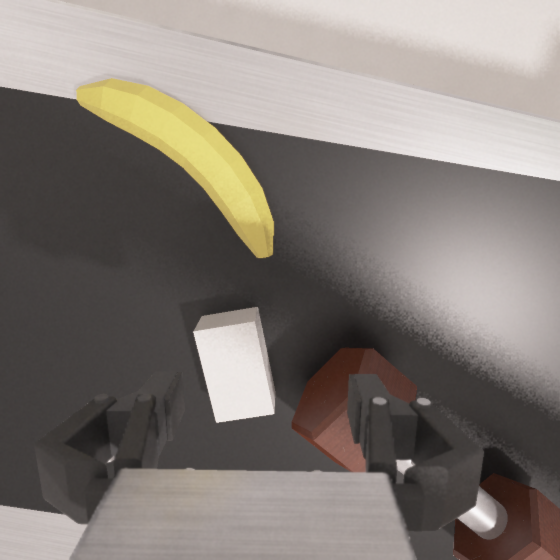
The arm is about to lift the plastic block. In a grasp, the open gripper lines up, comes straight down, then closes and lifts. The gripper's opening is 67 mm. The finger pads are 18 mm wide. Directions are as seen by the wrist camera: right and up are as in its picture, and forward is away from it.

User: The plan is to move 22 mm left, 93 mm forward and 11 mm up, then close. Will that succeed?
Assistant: Yes.
